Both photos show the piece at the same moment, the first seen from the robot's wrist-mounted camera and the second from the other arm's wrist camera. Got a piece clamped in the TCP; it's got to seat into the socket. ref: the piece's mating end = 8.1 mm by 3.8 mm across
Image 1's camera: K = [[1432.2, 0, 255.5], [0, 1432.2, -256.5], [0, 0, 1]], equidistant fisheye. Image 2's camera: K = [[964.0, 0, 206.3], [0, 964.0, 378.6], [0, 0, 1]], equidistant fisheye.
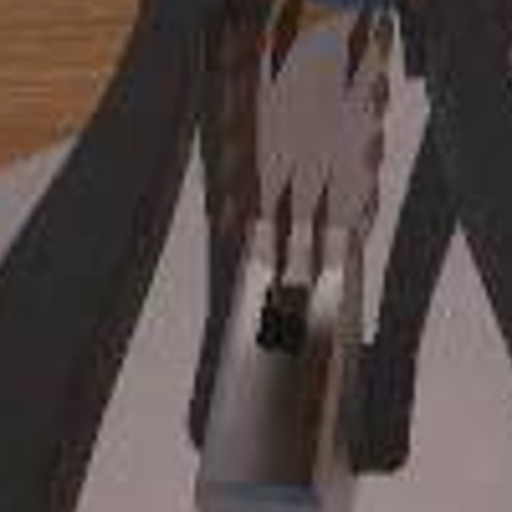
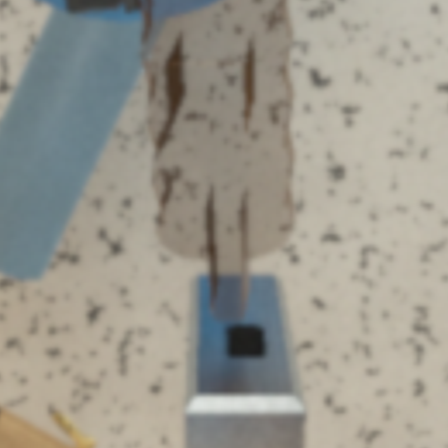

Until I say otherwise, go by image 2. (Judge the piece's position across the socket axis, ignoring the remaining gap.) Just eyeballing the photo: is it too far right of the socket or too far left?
It's too far left.

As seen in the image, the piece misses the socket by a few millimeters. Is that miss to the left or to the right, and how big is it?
To the left, 1.8 mm

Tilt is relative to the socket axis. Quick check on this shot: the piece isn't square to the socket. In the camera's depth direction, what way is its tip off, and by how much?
Away from the camera, 10°

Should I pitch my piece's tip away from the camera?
No.

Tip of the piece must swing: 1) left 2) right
1

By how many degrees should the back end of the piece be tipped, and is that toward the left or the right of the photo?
3°, toward the right.

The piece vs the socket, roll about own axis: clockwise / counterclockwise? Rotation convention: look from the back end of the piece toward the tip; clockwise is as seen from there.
Clockwise

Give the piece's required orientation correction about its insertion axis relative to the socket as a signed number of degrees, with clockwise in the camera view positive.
-8°
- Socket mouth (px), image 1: (283,317)
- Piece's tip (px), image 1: (297,289)
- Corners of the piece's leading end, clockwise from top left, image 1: (291,262), (323,269), (304,317), (271,310)
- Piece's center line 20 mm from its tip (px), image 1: (305,145)
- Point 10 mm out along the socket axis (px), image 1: (278,263)
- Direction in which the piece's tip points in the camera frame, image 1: [-0.02, 0.92, 0.39]
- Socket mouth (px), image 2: (245,341)
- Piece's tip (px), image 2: (231,302)
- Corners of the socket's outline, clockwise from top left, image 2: (224,324), (264,324), (268,358), (225,358)
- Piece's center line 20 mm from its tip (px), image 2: (223,148)
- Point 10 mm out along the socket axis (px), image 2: (247,263)
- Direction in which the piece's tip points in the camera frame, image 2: [0.05, 0.78, 0.63]
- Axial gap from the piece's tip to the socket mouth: 5.2 mm
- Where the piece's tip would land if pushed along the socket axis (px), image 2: (230,342)
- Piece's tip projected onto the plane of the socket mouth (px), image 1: (299,316)

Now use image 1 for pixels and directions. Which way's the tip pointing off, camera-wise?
Toward the camera.

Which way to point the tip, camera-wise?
Away from the camera.
